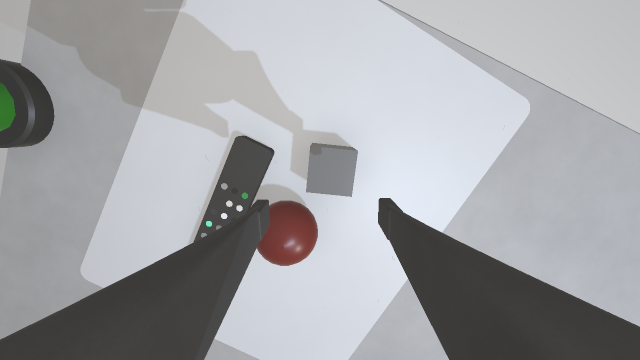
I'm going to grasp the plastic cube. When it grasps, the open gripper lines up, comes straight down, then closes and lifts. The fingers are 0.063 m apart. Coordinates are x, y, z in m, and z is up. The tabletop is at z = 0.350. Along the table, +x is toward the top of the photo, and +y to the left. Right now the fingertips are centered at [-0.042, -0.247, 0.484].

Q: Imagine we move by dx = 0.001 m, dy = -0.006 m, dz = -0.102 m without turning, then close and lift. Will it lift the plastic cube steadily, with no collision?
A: Yes.

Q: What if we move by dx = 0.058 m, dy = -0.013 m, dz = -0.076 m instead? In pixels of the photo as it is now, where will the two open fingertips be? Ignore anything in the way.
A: [302, 114] and [377, 113]

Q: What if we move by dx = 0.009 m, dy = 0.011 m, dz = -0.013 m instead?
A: [255, 190] and [355, 189]

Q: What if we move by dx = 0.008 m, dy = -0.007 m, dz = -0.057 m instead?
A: [293, 177] and [371, 176]

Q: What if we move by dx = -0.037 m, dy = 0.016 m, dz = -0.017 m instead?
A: [255, 254] and [346, 253]

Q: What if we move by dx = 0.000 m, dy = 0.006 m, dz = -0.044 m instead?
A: [274, 191] and [357, 191]

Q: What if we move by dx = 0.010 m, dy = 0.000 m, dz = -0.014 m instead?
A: [273, 189] and [373, 187]

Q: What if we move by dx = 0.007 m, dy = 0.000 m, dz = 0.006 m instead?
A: [266, 204] and [381, 203]

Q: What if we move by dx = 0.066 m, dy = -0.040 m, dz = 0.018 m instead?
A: [342, 87] and [484, 85]
